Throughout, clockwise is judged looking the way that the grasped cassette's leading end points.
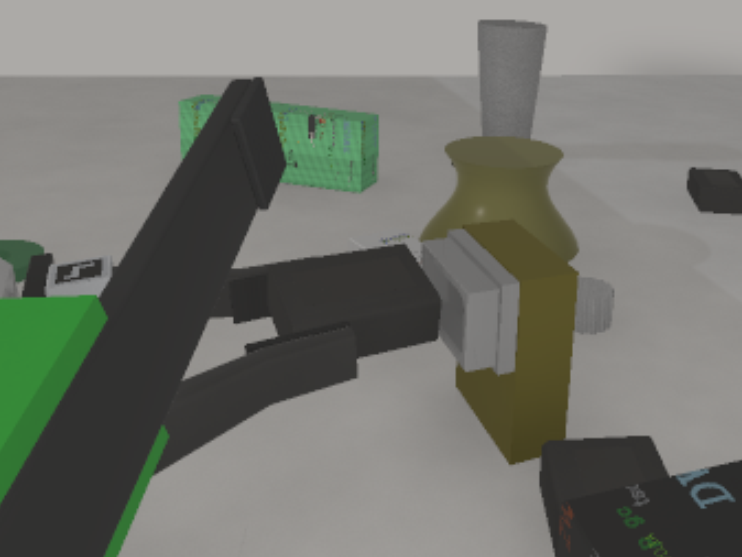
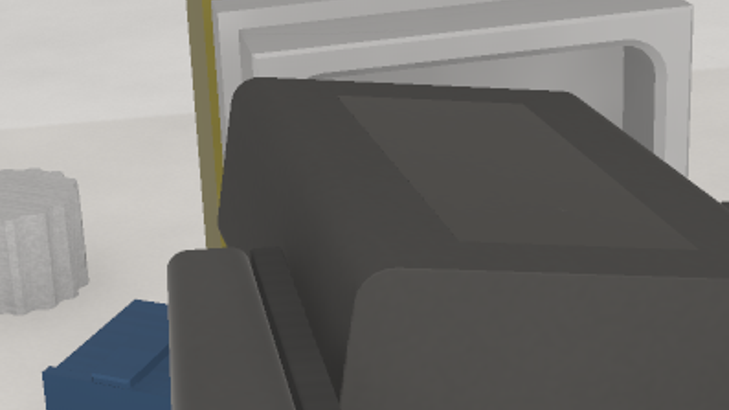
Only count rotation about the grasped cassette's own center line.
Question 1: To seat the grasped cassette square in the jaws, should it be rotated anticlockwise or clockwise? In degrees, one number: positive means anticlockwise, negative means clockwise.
8
